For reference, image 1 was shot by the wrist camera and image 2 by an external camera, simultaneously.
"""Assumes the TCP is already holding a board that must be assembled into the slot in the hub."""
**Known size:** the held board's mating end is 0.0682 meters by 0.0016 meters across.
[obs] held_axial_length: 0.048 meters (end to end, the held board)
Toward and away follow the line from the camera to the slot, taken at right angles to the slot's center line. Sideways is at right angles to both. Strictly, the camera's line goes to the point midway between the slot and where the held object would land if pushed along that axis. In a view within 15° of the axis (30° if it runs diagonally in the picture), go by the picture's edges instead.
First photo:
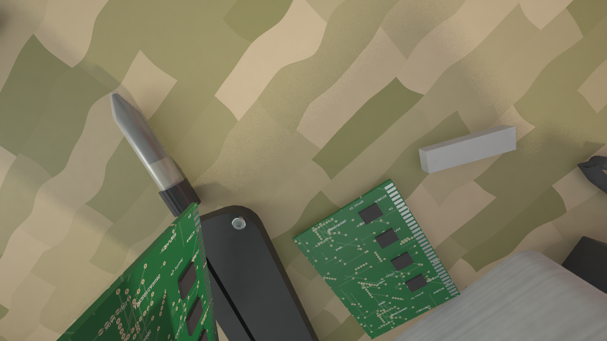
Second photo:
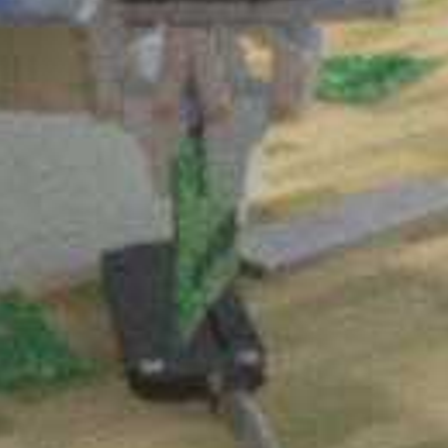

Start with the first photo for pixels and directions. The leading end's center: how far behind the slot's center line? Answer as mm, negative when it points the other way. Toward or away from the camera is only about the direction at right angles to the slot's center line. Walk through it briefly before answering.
The first photo: leading end at [208, 285], slot at [240, 318]
The second photo: leading end at [208, 305], slot at [205, 304]
Let g be the gap along the axis, d the offset away from the first photo's camera, and s the offset to the right in the first photo
s ≈ -16.5 mm
In the first photo it looks -8.2 mm out along the axis: 0.76 g + 0.65 d + 0.06 s = -8.2
In the second photo it looks 0.8 mm across the axis (right is positive): 0.56 d - 0.83 s = 0.8
Solving: g = 10.2 mm, d = -23.0 mm
So: -23.0
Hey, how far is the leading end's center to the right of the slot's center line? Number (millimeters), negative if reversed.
-16.5
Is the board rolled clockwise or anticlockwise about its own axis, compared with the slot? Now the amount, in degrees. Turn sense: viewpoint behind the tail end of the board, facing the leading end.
21° clockwise
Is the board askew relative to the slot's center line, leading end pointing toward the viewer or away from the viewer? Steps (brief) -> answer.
Leading end at [208, 285]
10 mm back along its center line: [197, 309]
If it were straight, that would be at [197, 308]
The difference has a component of 1.1 px away from the viewer
At about 2.39 px/mm, that's 1.1 / 2.39 = 0.5 mm
Its tail end leans asin(0.5 / 10) = 3° that way, so its leading end points toward the viewer
So: toward
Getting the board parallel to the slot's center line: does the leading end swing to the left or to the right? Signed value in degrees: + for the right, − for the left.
0
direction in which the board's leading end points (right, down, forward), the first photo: [0.00, -0.32, 0.95]
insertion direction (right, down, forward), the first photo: [-0.02, -0.28, 0.96]
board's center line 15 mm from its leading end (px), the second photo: [207, 250]
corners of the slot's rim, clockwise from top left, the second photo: [186, 265], [192, 264], [227, 347], [219, 348]
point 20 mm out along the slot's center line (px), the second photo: [202, 235]
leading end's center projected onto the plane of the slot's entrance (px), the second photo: [210, 342]
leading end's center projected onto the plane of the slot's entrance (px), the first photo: [217, 267]
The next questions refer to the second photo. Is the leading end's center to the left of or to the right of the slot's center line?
right
